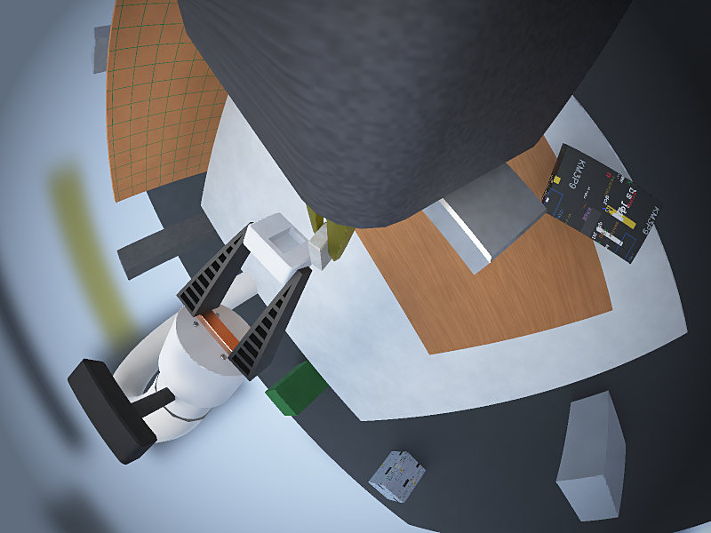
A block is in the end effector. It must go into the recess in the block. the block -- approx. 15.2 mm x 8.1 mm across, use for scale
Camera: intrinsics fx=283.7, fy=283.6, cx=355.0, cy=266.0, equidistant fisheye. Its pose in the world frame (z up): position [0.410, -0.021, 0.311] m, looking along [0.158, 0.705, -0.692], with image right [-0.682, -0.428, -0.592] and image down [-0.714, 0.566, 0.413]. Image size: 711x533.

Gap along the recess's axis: 5 mm

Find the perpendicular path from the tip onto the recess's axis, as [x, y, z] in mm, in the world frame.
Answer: [24.8, -0.6, 7.5]

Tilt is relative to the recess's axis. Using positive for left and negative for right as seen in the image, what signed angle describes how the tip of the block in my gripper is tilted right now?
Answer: -16°

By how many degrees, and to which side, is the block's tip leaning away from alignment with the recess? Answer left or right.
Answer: 16 degrees, right
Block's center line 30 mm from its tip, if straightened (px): [346, 224]

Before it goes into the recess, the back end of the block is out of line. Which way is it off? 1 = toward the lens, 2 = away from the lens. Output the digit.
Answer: 1

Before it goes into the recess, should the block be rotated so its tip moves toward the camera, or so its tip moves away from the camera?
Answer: It should be rotated so its tip moves toward the camera.

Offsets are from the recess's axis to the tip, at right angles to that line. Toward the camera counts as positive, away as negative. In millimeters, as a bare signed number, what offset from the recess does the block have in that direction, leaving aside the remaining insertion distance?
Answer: 4

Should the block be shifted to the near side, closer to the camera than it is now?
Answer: No
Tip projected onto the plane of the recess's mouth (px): [320, 263]
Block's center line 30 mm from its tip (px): [322, 235]

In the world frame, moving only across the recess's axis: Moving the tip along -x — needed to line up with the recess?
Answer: No
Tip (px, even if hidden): [324, 258]

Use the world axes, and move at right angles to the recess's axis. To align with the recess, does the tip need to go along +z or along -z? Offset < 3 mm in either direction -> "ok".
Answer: +z
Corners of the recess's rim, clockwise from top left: [268, 238], [290, 227], [305, 241], [283, 254]

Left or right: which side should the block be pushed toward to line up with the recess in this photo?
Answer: left

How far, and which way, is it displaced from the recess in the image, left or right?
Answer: 26 mm right

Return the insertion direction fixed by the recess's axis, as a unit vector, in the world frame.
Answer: [0.00, 1.00, 0.08]

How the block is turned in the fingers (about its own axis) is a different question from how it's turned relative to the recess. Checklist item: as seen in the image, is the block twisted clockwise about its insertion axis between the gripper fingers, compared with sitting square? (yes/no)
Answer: No

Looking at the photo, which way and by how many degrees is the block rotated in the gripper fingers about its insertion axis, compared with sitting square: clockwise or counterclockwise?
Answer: counterclockwise, 21°
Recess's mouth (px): [287, 239]
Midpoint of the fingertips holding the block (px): [326, 245]
